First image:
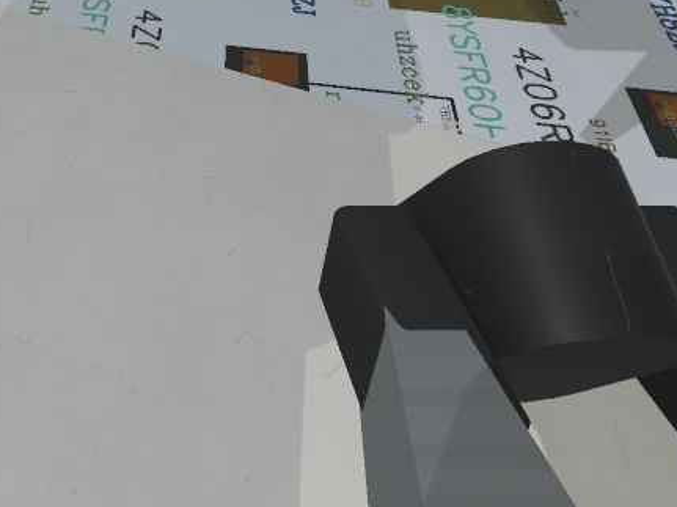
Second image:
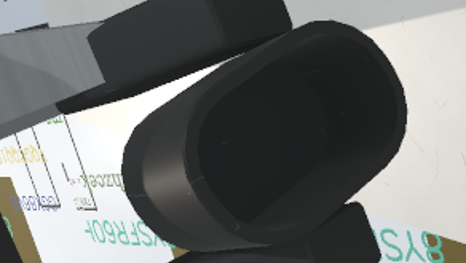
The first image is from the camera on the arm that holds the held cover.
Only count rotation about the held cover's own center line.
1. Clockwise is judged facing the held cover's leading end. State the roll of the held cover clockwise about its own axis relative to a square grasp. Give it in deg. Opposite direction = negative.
-15
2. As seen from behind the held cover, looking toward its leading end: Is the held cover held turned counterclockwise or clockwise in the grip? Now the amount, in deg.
15° clockwise
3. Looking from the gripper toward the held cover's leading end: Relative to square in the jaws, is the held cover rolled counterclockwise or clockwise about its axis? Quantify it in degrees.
15° clockwise
